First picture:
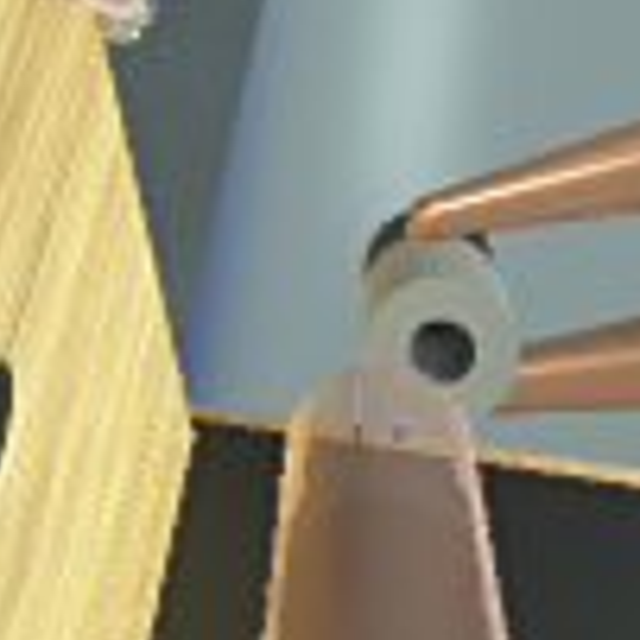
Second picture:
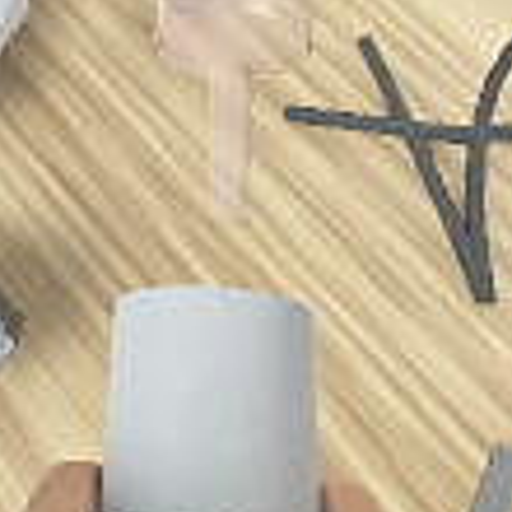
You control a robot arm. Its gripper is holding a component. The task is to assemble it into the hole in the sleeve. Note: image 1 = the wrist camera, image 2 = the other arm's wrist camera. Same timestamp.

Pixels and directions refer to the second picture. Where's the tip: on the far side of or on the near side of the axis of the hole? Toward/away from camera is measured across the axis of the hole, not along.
far side

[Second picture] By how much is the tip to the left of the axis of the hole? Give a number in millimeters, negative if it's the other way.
-1.4

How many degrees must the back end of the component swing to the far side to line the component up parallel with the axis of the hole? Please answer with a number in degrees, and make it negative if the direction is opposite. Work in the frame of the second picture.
-0.2
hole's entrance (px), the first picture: (441, 352)
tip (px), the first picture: (377, 368)
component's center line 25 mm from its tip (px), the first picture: (379, 468)
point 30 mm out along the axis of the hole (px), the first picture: (459, 462)
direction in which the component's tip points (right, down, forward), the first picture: [0.05, -0.11, 0.99]
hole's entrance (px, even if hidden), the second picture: (214, 310)
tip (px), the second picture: (230, 221)
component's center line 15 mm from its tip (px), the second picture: (232, 94)
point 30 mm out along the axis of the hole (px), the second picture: (222, 33)
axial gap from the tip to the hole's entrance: 11.3 mm
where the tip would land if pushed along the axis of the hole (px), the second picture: (228, 329)
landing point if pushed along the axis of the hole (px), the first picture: (375, 333)
